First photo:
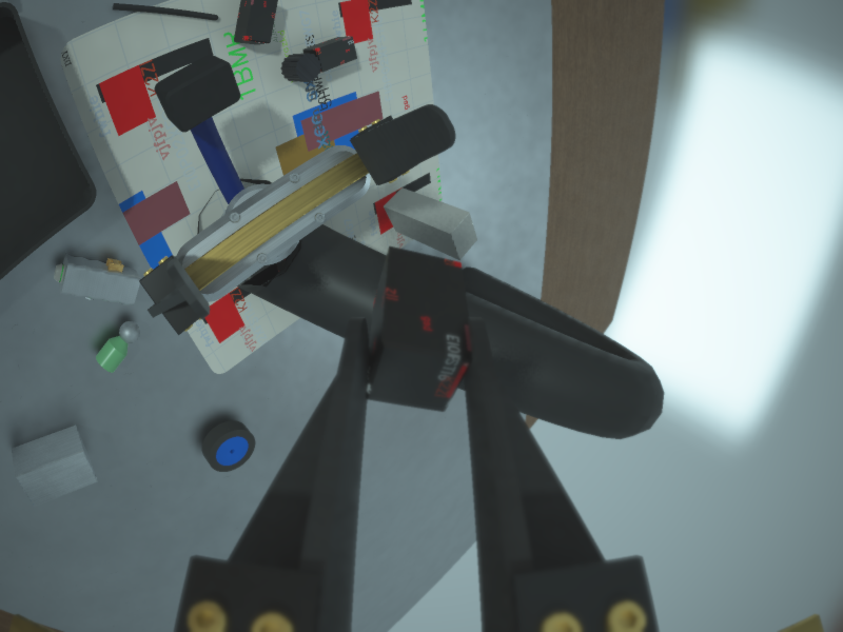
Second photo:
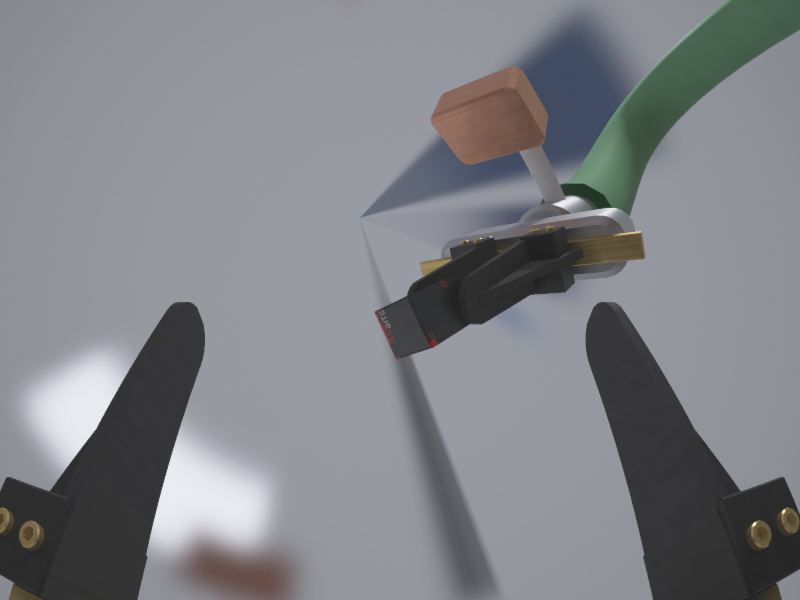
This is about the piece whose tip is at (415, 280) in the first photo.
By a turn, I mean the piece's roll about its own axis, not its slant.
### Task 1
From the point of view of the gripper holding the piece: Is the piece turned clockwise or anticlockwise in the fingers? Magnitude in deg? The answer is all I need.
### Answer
clockwise, 15°
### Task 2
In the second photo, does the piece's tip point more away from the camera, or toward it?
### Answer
toward
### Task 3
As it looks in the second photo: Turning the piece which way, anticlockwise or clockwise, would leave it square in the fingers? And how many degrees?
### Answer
clockwise, 15°
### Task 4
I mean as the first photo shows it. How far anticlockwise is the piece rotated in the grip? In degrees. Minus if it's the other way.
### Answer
-15
